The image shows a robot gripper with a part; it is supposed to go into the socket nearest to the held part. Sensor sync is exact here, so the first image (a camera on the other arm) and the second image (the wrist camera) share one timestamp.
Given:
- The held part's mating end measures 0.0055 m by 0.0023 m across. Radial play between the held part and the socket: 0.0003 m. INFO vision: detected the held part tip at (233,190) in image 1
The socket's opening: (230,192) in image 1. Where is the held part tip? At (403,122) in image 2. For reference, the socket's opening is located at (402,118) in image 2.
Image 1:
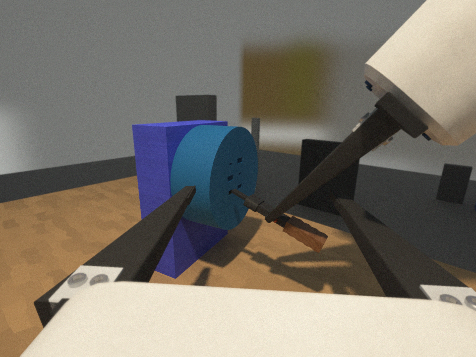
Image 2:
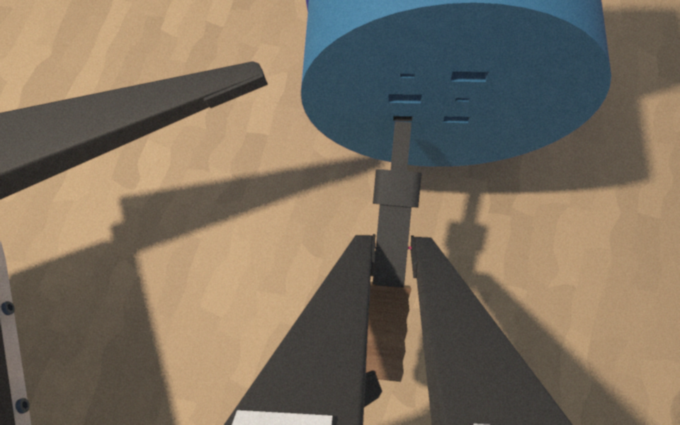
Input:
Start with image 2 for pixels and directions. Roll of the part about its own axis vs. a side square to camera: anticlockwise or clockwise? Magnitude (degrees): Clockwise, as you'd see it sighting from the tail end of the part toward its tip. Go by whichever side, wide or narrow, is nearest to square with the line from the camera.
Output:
Hard to tell from this view: somewhere between 7° clockwise and 22° anticlockwise. A closer look or another angle would help.

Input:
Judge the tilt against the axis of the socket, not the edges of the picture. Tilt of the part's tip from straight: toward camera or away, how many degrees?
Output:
Toward, 19°

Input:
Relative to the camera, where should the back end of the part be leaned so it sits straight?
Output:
Toward the camera

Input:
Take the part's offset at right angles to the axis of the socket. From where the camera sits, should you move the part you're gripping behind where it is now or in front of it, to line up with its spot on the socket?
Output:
Behind

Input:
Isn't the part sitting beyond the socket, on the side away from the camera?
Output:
No

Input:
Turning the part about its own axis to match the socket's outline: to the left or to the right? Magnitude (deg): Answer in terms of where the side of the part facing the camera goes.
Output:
Unclear from this view: somewhere between 6° left and 23° right. A closer look or another angle would help.

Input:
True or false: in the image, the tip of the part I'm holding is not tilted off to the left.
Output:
True

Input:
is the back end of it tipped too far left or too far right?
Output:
left

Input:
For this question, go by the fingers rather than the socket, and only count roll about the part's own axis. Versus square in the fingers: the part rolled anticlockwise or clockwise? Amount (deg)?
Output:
Unclear from this view: somewhere between 14° clockwise and 15° anticlockwise. I'd look again from closer, or from another side.
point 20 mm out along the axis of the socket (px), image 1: (250,195)
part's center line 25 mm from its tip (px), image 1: (256,204)
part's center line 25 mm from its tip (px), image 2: (396,196)
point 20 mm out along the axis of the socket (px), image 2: (401,172)
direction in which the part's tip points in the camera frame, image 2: [0.09, -1.00, -0.01]
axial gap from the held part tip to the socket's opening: 3 mm
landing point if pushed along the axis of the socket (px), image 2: (403,115)
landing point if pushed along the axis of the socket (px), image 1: (230,190)

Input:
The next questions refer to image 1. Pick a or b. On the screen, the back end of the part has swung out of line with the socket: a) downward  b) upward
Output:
a

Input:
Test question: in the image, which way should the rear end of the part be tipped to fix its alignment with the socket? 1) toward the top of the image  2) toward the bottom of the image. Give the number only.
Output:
1

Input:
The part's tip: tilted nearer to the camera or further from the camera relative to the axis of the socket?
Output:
nearer

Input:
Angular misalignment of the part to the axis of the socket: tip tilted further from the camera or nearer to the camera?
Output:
nearer
